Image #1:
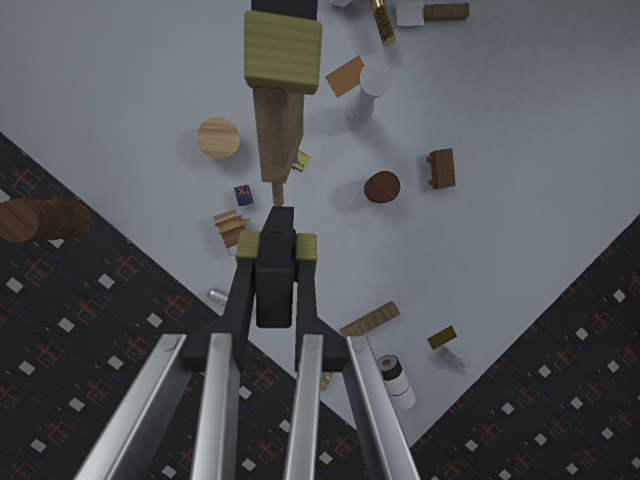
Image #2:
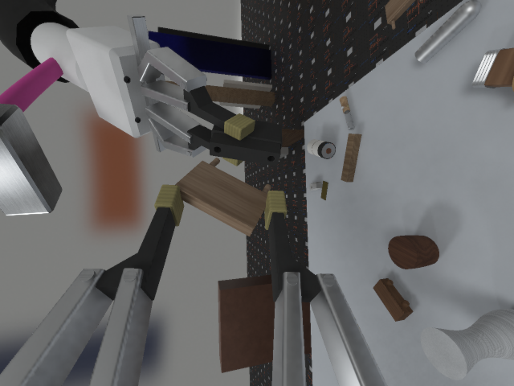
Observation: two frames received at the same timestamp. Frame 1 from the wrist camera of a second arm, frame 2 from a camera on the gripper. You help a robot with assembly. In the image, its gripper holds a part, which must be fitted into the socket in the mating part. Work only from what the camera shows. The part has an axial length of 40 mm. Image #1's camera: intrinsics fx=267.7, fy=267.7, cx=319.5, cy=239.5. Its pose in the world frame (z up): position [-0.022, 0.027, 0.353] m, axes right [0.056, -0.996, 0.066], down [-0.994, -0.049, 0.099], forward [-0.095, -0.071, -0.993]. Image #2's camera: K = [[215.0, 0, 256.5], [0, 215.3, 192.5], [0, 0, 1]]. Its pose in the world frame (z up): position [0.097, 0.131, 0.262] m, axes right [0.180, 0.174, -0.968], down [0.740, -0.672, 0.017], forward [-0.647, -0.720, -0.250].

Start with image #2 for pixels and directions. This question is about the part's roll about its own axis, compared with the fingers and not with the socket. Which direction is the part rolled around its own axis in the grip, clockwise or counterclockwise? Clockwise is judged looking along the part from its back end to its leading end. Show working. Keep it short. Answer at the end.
Across its leading end, its midline runs from (215, 158) to (271, 187)
Square in the fingers, that would run from (215, 163) to (272, 182)
So it's rolled about 11° clockwise
Answer: clockwise
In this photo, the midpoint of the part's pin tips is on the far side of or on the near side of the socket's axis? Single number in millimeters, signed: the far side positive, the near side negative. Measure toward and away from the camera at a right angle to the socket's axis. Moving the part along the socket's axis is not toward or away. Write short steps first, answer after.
Image #2: leading end at (242, 172), socket at (244, 154)
Image #1: leading end at (287, 180), socket at (280, 218)
Let g be the gap along the axis, d the offset away from image #2's camera, and s the offset to the right in image #2
s ≈ 0.9 mm
In image #2 it looks 12.1 mm out along the axis: 0.6 g + 0.8 d = 12.1
In image #1 it looks 16.3 mm out along the axis: 0.96 g - 0.02 d + 0.26 s = 16.3
Solving: g = 16.8 mm, d = 2.5 mm
Answer: 2.5
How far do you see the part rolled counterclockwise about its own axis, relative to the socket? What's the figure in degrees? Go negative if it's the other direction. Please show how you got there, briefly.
Across its leading end, its midline runs from (215, 158) to (271, 187)
Matched to the socket, that would run from (215, 161) to (272, 184)
So it's rolled about 7° clockwise
Answer: -7
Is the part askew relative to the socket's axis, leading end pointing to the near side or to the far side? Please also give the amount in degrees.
far side, 3°
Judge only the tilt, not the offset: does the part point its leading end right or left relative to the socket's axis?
right
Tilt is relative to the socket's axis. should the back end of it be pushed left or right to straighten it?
right
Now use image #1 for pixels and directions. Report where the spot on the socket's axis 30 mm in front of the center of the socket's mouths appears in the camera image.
(281, 147)
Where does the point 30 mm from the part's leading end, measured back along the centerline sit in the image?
(284, 104)
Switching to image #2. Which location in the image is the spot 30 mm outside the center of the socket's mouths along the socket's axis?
(239, 183)
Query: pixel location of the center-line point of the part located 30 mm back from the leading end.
(220, 200)
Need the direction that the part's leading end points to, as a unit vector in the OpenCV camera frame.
[0.38, -0.60, 0.71]
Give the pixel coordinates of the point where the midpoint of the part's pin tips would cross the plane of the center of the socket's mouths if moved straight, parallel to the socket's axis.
(245, 157)
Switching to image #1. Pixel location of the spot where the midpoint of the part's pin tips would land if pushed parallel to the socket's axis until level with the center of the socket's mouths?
(286, 218)
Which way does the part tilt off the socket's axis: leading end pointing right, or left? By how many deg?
right, 4°
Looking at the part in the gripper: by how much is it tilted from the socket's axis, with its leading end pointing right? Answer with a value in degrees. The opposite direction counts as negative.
4
